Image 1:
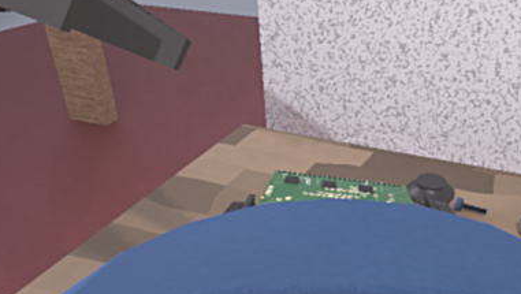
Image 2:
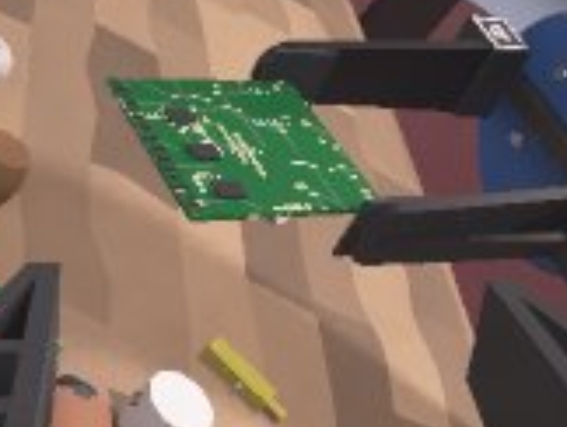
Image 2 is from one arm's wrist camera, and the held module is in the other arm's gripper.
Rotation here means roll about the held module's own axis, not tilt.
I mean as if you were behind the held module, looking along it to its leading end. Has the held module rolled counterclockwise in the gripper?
no
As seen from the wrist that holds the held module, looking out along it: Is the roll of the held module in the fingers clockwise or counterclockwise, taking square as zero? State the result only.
clockwise
